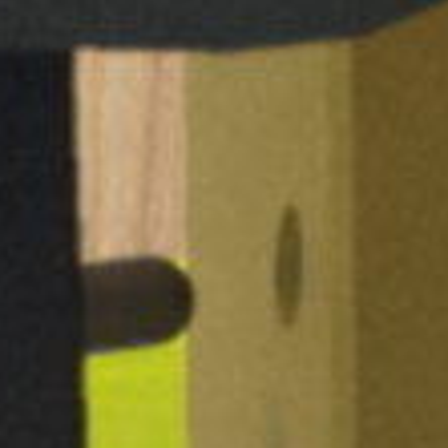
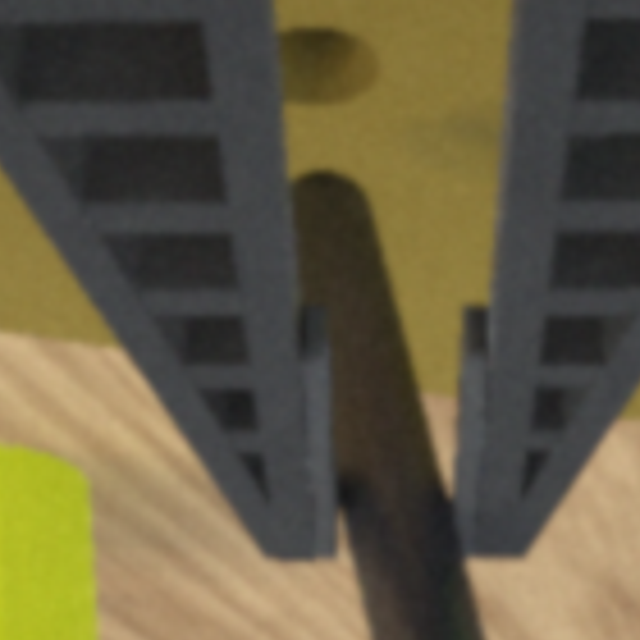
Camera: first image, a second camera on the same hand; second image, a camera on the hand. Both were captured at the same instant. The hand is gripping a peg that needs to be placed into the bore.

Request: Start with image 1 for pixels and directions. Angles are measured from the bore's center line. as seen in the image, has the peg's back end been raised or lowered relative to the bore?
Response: it's been lowered.
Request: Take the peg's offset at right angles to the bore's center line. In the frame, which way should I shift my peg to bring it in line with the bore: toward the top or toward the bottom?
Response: top
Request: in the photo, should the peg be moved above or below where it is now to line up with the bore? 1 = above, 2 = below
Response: 1
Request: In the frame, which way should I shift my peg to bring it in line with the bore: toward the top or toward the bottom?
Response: top
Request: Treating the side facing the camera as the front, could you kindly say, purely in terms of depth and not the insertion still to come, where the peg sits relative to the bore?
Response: Behind it
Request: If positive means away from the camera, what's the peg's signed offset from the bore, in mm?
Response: +4.9 mm
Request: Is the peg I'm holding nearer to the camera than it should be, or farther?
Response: It's farther than it should be.
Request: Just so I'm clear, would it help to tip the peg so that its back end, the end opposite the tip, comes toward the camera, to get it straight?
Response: No
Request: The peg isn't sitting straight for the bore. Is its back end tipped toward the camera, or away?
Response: Toward
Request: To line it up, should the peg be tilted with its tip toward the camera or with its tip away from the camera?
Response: Tilt it 11.8° with its tip toward the camera.
